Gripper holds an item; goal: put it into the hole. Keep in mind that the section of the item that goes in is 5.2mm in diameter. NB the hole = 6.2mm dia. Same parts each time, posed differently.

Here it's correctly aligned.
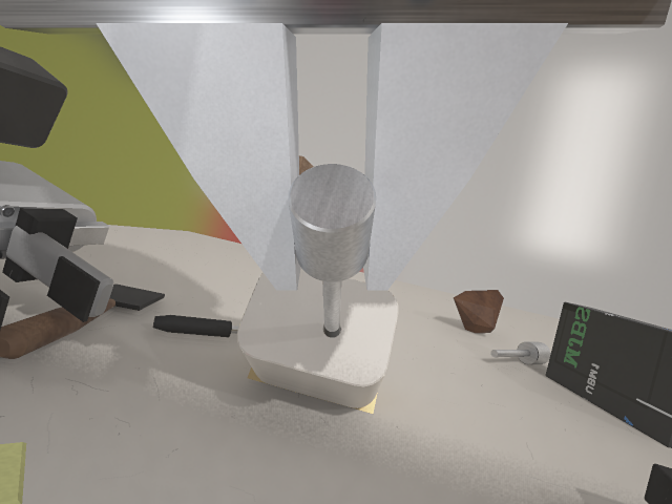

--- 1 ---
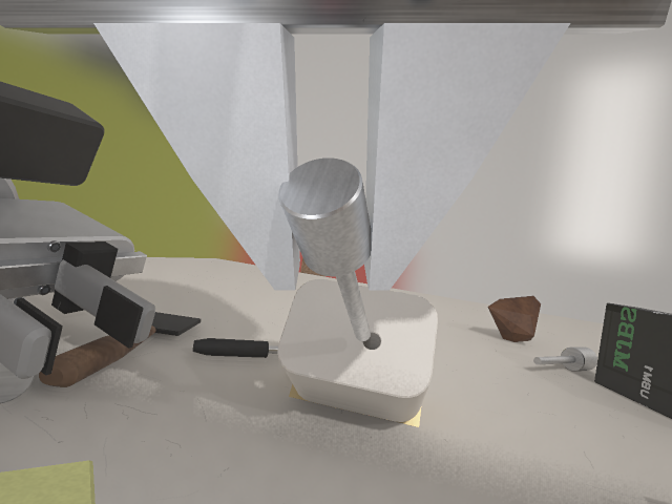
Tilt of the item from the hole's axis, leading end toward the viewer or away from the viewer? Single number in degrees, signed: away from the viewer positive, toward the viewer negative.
-3
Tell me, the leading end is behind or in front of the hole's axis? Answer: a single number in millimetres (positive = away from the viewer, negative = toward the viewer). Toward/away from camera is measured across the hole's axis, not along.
-0.1
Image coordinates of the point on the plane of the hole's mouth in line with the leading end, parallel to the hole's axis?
x=363, y=341
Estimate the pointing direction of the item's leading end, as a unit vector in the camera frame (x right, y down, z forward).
[0.19, 0.60, 0.78]

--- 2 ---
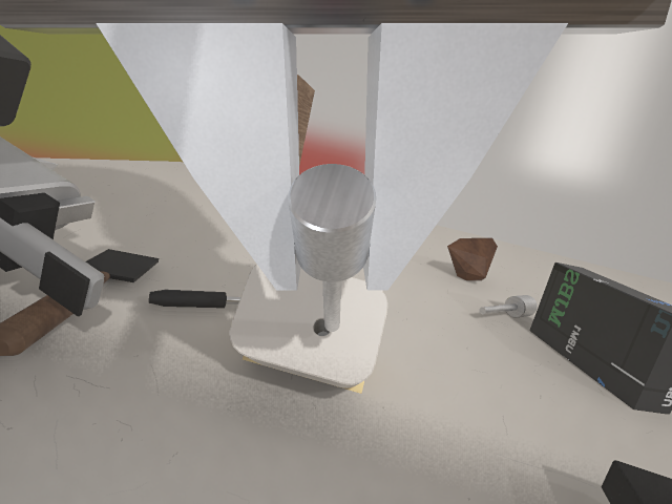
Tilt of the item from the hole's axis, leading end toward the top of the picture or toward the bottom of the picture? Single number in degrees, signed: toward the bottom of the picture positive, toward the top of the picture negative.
11
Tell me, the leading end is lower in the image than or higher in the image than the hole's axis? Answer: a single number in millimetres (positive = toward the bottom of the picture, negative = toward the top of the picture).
0.3
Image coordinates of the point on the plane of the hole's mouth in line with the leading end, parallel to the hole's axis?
x=331, y=328
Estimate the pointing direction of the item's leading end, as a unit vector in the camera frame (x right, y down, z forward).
[0.00, 0.53, 0.85]

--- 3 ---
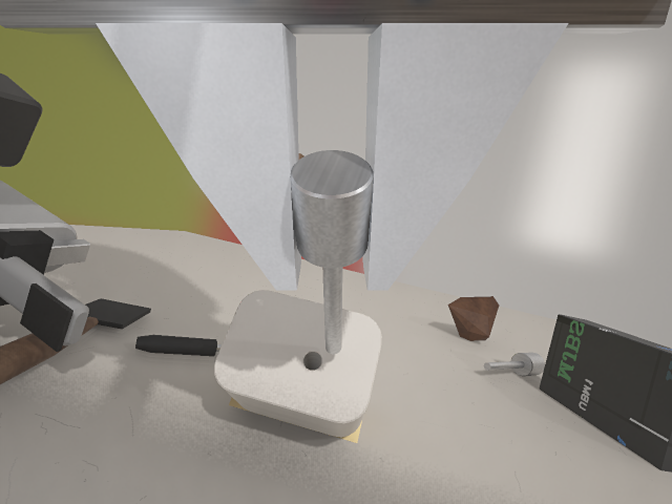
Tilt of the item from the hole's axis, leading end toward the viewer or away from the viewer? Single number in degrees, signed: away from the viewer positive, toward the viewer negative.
-14
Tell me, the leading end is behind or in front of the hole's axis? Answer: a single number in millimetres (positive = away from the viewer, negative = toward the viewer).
2.2
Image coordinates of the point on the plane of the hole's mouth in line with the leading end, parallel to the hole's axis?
x=333, y=352
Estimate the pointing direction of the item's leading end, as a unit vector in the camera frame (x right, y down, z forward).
[0.01, 0.71, 0.71]

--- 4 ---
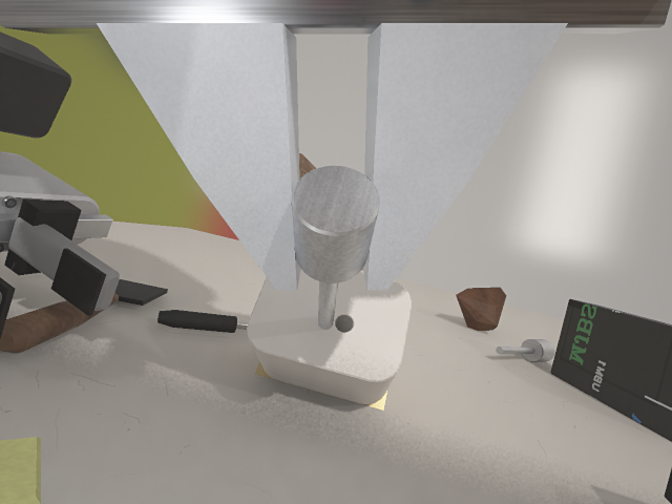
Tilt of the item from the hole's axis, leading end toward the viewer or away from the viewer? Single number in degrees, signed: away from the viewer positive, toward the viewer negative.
1
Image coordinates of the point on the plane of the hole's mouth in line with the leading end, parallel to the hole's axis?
x=325, y=322
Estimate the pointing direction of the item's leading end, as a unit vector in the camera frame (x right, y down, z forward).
[-0.04, 0.51, 0.86]

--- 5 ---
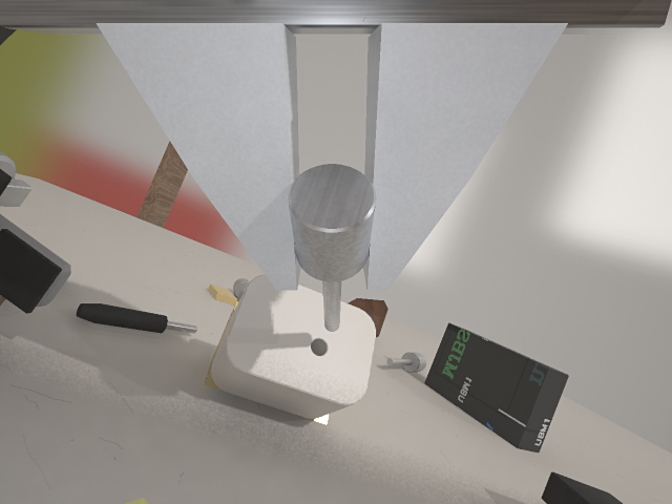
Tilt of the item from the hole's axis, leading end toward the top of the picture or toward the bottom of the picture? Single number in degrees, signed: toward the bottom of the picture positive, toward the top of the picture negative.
2
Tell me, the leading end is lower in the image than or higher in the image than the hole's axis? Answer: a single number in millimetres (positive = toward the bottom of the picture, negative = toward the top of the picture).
-4.1
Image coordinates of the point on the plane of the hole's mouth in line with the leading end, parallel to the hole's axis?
x=319, y=335
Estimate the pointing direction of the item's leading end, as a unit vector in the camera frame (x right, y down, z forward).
[0.00, 0.53, 0.85]

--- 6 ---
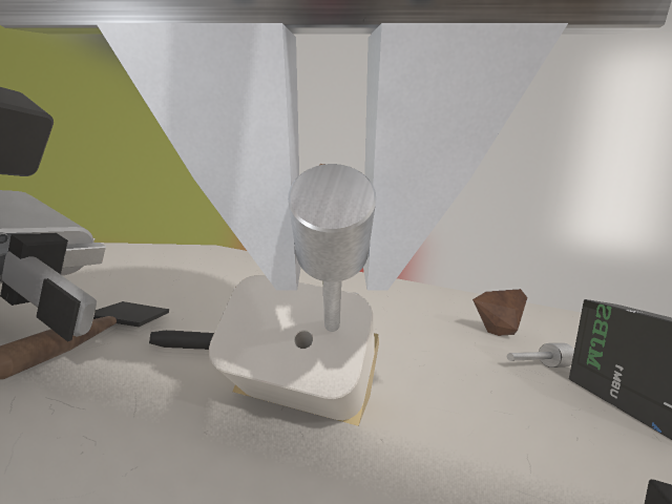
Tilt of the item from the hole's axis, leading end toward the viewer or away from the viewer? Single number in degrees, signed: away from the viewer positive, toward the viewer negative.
3
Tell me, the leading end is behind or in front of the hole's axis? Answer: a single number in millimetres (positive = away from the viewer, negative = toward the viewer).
0.8
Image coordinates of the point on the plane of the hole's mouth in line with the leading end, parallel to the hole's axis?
x=332, y=326
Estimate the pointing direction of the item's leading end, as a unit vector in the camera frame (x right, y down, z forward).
[0.00, 0.53, 0.85]

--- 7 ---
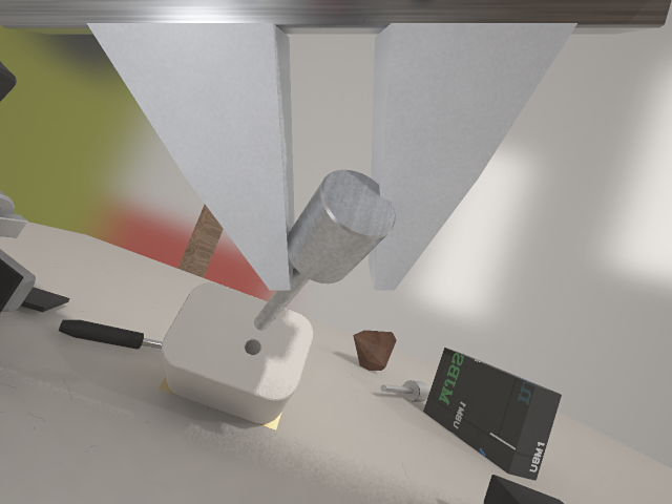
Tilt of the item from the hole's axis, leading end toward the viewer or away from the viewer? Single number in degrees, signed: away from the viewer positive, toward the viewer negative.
1
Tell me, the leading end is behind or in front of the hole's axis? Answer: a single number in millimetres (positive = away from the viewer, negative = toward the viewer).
-2.7
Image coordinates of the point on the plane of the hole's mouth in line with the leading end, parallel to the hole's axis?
x=252, y=353
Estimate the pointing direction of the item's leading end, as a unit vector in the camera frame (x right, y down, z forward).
[-0.43, 0.50, 0.76]
